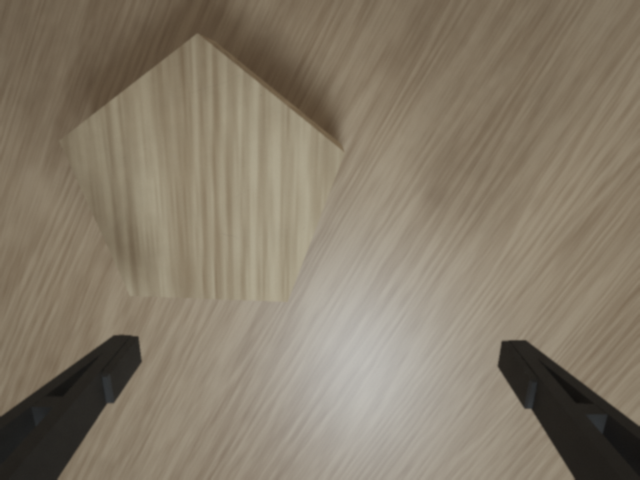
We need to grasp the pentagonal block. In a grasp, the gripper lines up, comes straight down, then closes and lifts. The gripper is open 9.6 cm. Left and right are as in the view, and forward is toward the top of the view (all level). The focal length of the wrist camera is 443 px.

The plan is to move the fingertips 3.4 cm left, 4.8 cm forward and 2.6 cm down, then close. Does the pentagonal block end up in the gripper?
Yes

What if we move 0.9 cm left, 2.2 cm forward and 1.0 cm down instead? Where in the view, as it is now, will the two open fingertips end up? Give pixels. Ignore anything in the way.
[113, 258] and [462, 262]

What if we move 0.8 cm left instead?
[109, 348] and [467, 353]
